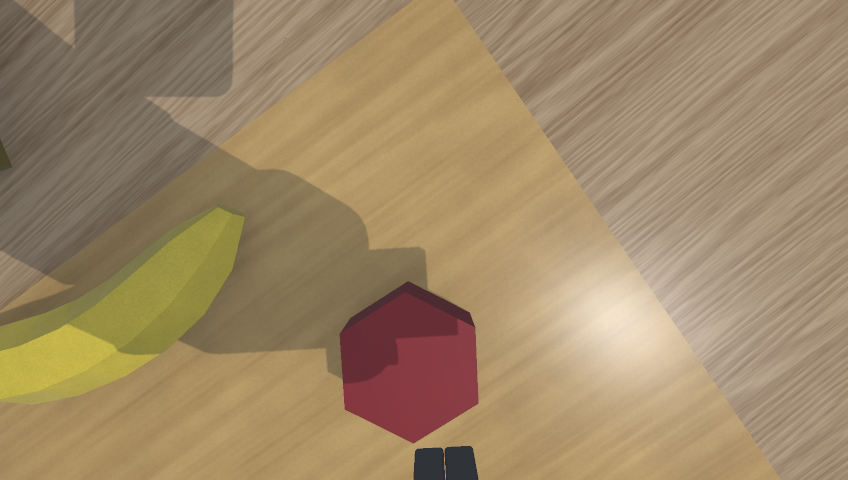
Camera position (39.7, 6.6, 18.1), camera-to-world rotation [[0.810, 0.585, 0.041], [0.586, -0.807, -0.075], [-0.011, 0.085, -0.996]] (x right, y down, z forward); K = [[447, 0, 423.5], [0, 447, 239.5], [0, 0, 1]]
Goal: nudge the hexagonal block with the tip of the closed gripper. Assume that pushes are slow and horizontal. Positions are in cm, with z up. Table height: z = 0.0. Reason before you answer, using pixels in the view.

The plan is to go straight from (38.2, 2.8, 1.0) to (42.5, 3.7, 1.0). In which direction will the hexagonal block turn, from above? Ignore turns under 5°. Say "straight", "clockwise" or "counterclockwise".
Center of mass: (410, 358)
Path: (339, 259) to (442, 303)
Looking along the push, its line passes 2.5 cm left of the center of mass.
Pushing on the left turns it clockwise.
Answer: clockwise
